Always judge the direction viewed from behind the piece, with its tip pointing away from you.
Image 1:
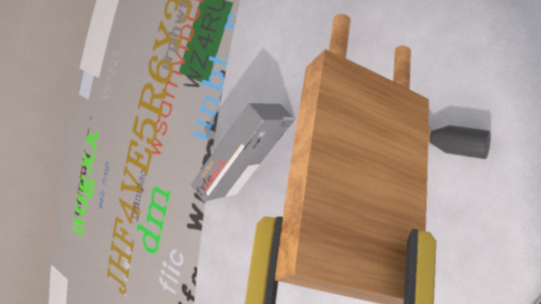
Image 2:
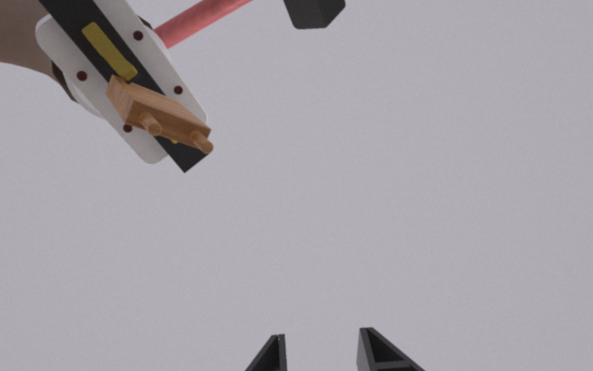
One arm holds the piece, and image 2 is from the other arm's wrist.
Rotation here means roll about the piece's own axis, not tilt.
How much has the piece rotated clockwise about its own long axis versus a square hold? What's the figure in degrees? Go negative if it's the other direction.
+31

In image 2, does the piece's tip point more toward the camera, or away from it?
toward

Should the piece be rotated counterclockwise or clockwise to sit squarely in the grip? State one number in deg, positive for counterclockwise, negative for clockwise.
+31
